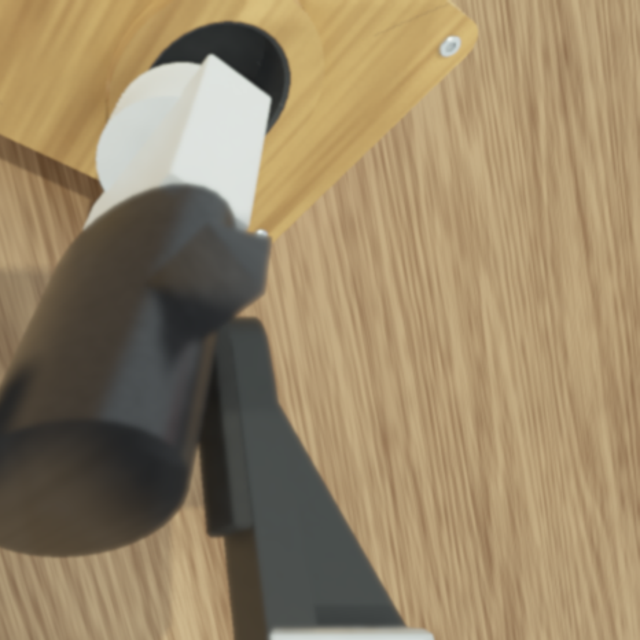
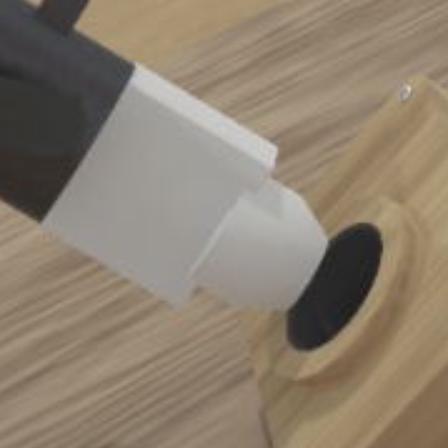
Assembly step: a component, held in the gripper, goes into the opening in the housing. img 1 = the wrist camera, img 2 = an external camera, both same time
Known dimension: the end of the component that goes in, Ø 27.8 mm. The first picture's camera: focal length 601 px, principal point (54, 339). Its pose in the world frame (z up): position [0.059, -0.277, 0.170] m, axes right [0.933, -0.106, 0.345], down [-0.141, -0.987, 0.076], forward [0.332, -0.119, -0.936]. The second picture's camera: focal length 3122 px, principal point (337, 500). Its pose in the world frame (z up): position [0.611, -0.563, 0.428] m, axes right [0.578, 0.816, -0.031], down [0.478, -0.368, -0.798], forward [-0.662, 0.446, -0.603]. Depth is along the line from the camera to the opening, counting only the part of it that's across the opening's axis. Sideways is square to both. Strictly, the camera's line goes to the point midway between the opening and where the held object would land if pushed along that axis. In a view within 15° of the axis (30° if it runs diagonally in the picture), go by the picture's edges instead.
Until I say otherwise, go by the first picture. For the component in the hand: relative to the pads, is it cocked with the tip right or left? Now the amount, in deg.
right, 18°
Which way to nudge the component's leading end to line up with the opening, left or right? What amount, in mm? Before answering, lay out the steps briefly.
Tip at (188, 110), opening at (213, 99)
Gap along the axis ≈ 4.3 mm
Pushed straight in, it lands at (185, 100)
Its miss has a component of 27.0 px left
Scale that way ≈ 4.96 px/mm
Offset = 27.0 / 4.96 = 5.4 mm
Answer: right, 5.4 mm
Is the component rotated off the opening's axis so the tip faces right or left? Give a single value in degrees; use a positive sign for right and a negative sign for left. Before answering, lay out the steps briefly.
Tip at (188, 110)
50 mm back along its center line: (136, 262)
If it were straight, that would be at (234, 273)
The difference has a component of 88.6 px left
At about 6.53 px/mm, that's 88.6 / 6.53 = 13.6 mm
Its tail end leans asin(13.6 / 50) = 16° that way, so its tip points right
Answer: +16
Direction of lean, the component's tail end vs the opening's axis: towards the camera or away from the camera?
towards
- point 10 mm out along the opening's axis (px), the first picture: (221, 123)
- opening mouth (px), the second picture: (333, 286)
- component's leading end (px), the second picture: (306, 274)
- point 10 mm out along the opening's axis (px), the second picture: (298, 264)
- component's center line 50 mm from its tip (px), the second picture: (107, 156)
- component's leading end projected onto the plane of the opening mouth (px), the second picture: (321, 283)
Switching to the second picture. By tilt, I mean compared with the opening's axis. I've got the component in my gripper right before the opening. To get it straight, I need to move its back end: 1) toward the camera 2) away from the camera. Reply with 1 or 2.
1
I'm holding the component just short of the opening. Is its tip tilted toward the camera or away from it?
Toward the camera.
